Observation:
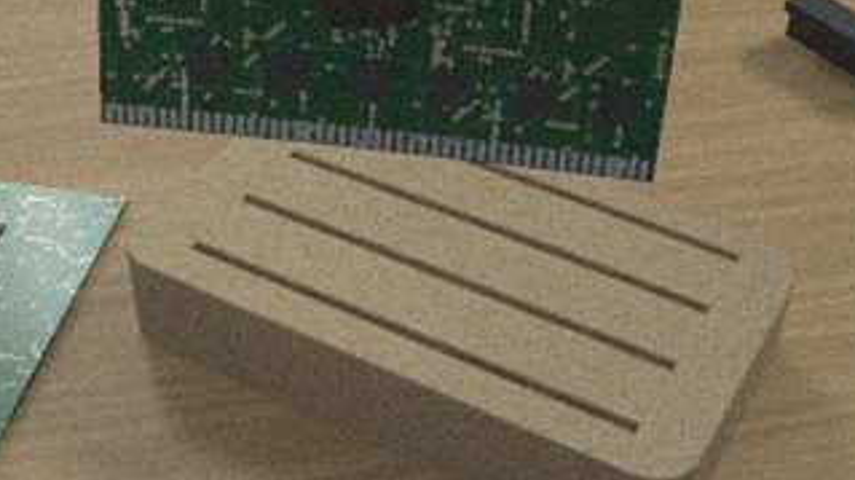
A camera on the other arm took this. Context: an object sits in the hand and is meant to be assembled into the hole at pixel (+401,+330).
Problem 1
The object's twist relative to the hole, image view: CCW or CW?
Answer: CCW
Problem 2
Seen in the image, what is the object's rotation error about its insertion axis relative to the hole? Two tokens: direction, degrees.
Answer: anticlockwise 23
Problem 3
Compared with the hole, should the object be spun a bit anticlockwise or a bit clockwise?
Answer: clockwise
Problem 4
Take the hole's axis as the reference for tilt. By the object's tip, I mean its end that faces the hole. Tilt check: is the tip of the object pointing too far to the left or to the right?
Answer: left
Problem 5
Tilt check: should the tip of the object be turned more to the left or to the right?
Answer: right
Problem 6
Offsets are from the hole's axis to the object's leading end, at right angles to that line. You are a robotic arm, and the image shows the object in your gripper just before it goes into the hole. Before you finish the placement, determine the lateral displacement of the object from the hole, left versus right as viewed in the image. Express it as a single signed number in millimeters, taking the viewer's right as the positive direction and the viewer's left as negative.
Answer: -5.7 mm
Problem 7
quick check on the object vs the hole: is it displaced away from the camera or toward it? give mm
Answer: away from the camera, 3.8 mm
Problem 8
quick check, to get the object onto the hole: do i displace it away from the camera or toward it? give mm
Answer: toward the camera, 3.8 mm
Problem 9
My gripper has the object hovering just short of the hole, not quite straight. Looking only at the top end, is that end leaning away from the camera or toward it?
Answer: Away from the camera.
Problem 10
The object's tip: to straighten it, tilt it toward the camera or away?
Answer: Away, by 13°.
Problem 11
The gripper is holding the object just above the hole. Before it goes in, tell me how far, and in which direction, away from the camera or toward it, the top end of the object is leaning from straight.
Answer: 13 degrees, away from the camera
